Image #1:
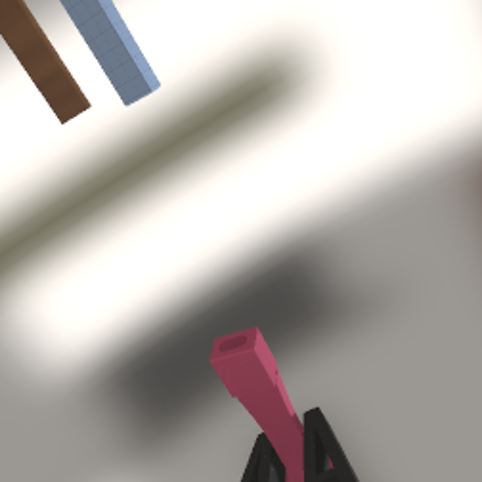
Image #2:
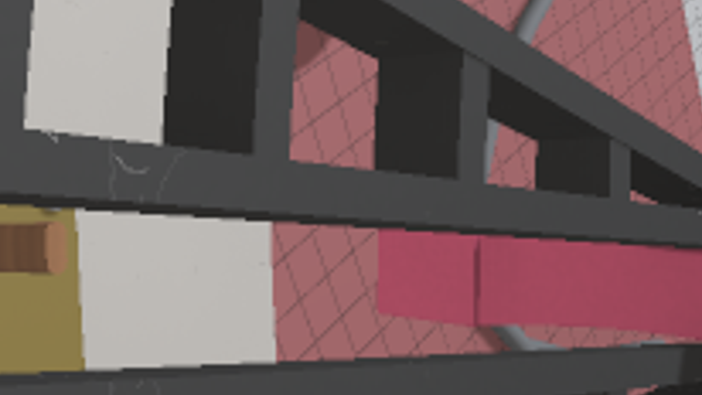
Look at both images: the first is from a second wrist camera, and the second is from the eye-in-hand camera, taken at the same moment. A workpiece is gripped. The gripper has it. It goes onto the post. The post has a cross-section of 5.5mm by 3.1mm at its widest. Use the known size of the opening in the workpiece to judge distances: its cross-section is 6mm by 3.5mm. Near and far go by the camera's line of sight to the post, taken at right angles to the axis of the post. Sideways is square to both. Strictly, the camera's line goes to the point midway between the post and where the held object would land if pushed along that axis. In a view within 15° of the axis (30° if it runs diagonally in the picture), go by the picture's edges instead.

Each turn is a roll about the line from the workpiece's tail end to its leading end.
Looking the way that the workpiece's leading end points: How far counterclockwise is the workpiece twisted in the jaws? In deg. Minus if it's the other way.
10

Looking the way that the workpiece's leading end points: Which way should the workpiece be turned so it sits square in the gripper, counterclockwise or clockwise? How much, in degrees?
10° clockwise

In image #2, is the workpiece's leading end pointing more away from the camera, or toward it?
Away

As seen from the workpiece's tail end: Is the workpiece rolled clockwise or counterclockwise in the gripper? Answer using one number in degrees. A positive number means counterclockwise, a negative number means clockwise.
10

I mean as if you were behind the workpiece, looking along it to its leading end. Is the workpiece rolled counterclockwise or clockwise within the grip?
Counterclockwise
